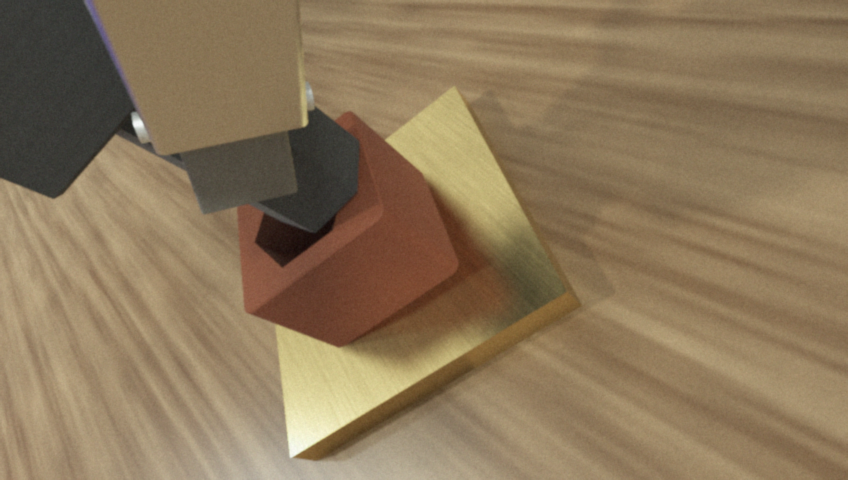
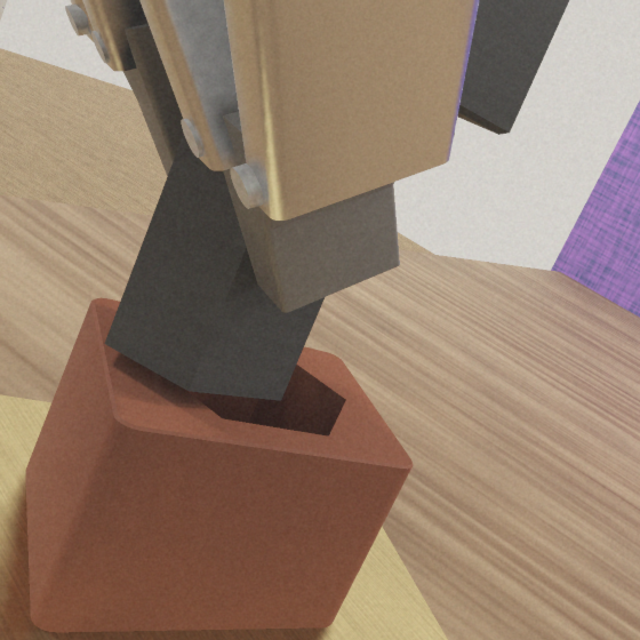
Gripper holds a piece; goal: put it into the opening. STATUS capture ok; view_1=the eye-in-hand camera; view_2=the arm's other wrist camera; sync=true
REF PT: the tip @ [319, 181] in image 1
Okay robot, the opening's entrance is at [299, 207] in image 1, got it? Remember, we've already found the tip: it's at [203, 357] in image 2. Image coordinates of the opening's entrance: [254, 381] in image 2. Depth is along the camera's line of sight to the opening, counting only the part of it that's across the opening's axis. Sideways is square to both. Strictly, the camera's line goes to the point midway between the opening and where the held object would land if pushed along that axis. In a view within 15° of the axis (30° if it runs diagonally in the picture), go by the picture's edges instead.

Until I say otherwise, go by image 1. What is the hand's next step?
Swing the piece's tail end 3° away from the camera, pivoting on its tip. Roll it 11° clockwise, as seen from its tail end. Move the piece 8.5 mm down in the image and 4.6 mm away from the camera. Then push it straight in.
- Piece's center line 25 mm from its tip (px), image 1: [243, 132]
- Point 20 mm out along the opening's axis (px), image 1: [239, 170]
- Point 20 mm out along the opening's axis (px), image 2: [300, 279]
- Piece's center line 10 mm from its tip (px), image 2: [225, 302]
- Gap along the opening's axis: 2.4 mm
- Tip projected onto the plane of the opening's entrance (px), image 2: [197, 370]
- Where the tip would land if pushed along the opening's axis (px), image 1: [325, 186]
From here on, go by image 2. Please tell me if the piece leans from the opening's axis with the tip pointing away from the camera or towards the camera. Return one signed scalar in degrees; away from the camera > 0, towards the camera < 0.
-3
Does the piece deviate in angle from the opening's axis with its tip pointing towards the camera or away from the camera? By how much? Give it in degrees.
3° towards
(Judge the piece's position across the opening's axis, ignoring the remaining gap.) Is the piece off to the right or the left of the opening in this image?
The left
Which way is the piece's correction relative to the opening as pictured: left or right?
Right
